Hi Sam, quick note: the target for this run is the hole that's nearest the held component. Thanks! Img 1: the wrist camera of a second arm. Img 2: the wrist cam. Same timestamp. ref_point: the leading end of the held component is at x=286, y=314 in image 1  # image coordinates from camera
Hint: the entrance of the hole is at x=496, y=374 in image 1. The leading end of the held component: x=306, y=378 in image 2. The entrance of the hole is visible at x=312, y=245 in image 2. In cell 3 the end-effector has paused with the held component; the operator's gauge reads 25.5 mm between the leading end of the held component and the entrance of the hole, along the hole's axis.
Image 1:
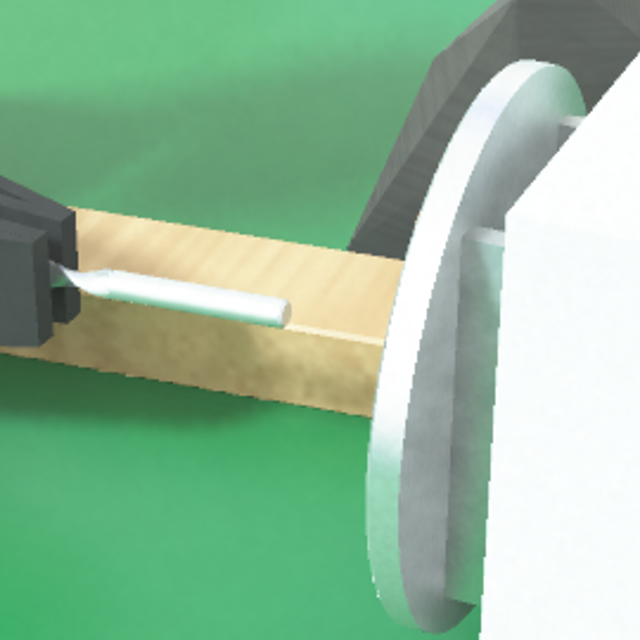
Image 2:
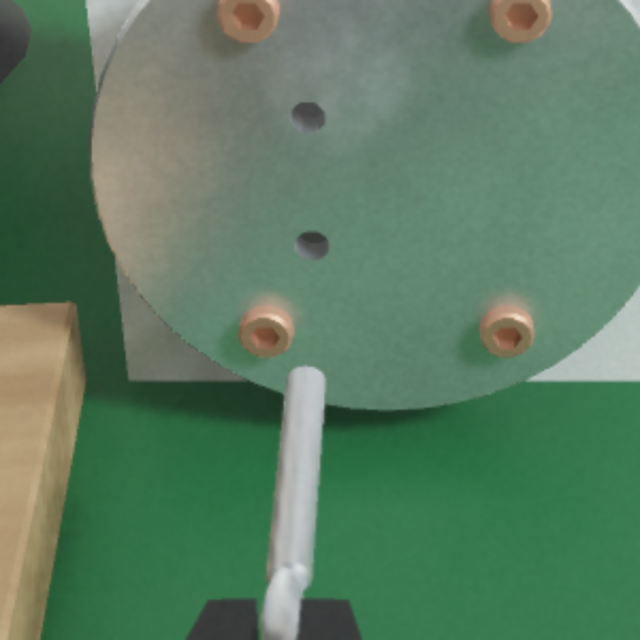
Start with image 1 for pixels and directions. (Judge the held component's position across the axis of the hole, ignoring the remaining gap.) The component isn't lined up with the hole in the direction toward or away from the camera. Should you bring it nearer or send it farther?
Farther

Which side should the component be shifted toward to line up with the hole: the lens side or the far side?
the far side

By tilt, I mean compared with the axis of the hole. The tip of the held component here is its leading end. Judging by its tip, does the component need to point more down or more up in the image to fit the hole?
down

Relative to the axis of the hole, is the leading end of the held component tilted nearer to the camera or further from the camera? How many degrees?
nearer, 1°

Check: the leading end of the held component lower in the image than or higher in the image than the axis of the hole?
higher

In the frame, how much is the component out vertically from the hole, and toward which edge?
1 mm, toward the top edge

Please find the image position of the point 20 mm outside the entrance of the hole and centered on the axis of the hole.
x=334, y=338

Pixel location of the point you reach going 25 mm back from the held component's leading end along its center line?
x=94, y=281

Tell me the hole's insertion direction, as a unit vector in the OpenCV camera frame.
[0.95, 0.20, -0.23]

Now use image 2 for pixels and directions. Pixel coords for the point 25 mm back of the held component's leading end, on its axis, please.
x=286, y=608

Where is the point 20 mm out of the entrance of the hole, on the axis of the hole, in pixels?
x=299, y=362

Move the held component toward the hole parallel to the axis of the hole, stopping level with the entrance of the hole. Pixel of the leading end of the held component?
x=321, y=226

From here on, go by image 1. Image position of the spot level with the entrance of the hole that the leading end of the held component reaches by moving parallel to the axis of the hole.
x=494, y=360
